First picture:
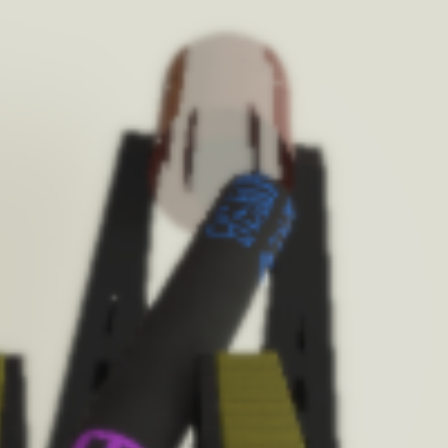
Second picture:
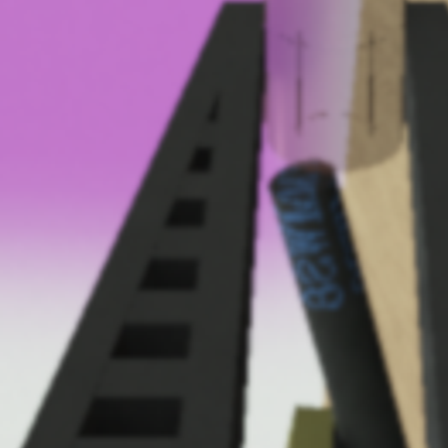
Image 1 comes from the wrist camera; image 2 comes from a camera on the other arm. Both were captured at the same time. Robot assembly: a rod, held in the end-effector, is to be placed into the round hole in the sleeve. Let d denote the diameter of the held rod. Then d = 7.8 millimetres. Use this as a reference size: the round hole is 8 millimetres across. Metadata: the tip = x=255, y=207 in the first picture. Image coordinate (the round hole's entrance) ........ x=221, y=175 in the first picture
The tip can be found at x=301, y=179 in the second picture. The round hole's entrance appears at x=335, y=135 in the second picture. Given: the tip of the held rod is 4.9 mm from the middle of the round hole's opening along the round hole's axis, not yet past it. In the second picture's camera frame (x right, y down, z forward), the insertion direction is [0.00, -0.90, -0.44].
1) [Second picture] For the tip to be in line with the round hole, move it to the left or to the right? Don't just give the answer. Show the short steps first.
Tip at x=301, y=179, round hole at x=335, y=135
Gap along the axis ≈ 4.9 mm
Pushed straight in, it lands at x=301, y=140
Its miss has a component of 33.9 px to the left
Scale that way ≈ 9.22 px/mm
Offset = 33.9 / 9.22 = 3.7 mm
So: Right

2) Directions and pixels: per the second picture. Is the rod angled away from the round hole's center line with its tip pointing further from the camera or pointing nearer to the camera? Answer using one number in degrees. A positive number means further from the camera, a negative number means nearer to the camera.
1

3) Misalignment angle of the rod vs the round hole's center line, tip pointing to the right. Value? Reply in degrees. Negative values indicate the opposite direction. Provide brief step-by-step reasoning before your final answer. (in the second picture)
Tip at x=301, y=179
30 mm back along its center line: x=360, y=390
If it were straight, that would be at x=304, y=393
The difference has a component of 56.0 px to the right
At about 8.45 px/mm, that's 56.0 / 8.45 = 6.6 mm
Its rear end leans asin(6.6 / 30) = 13° that way, so its tip points to the left
So: -13

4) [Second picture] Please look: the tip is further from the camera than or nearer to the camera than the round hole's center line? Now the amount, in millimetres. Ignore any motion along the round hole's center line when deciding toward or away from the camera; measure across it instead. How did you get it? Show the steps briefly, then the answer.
The second picture: tip at x=301, y=179, round hole at x=335, y=135
The first picture: tip at x=255, y=207, round hole at x=221, y=175
Let g be the gap along the axis, d the offset away from the second picture's camera, and s the offset to the right in the second picture
s ≈ -3.7 mm
In the second picture it looks 4.7 mm out along the axis: 0.86 g - 0.51 d - 0.01 s = 4.7
In the first picture it looks 3.1 mm out along the axis: 0.41 g - 0.91 d - 0.05 s = 3.1
Solving: g = 4.8 mm, d = -1.0 mm
So: Nearer, 1.0 mm
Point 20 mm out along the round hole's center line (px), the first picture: x=216, y=264
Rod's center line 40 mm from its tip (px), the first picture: x=140, y=417
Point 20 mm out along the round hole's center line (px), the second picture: x=335, y=285
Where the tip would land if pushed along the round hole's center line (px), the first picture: x=255, y=187
